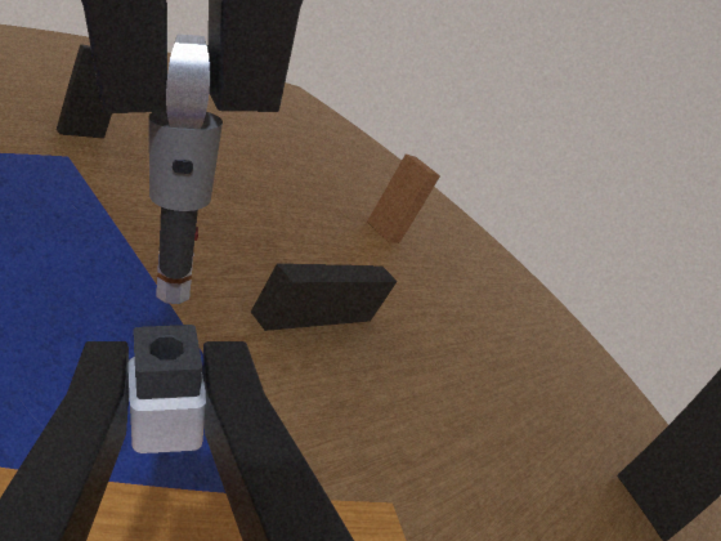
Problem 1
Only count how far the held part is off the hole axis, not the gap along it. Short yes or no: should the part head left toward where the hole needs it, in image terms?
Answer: Yes
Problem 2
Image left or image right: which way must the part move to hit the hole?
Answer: Image left
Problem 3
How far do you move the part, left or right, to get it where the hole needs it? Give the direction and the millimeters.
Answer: 1.1 mm left
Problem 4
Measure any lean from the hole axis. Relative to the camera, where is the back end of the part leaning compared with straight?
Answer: Away from the camera
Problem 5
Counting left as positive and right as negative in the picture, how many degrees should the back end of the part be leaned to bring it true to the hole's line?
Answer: 3°
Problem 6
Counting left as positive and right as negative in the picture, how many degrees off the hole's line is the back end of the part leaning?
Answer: -3°
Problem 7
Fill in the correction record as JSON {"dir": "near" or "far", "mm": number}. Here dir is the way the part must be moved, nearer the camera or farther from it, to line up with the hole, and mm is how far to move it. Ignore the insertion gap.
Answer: {"dir": "near", "mm": 2.8}
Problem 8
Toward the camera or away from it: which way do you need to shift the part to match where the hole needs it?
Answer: Toward
